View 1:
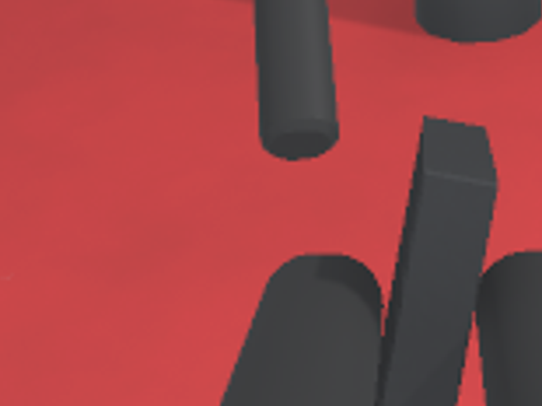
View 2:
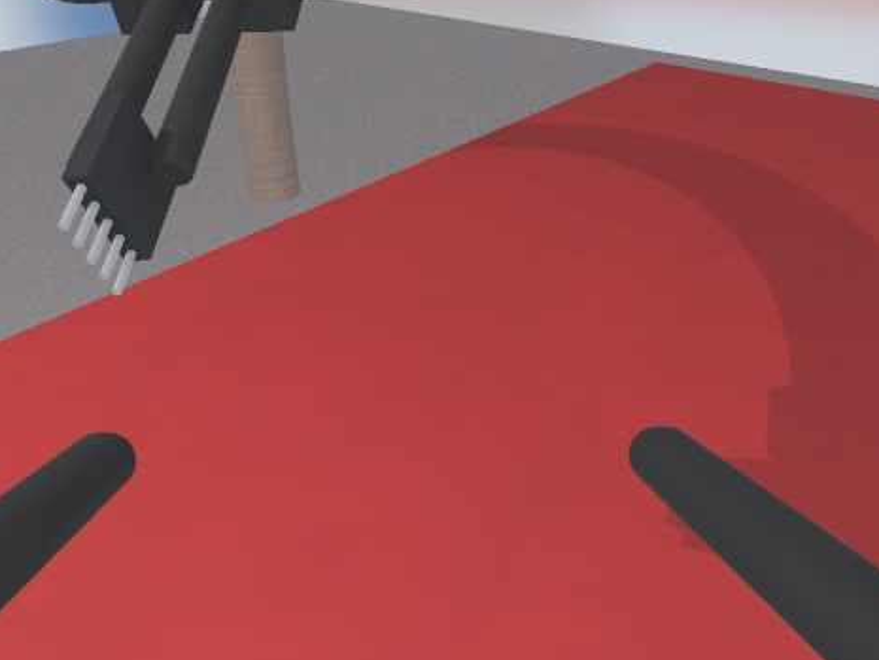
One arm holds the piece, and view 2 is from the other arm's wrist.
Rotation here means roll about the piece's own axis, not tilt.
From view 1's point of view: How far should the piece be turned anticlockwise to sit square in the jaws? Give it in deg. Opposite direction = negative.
11
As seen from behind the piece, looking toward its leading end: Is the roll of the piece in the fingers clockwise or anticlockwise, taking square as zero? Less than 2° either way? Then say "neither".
Clockwise
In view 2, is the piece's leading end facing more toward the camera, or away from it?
Toward
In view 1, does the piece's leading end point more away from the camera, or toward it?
Away
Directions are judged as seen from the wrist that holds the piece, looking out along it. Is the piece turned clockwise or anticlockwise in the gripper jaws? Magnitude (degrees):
11° clockwise
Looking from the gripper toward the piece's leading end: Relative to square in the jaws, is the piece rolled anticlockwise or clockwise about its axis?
Clockwise
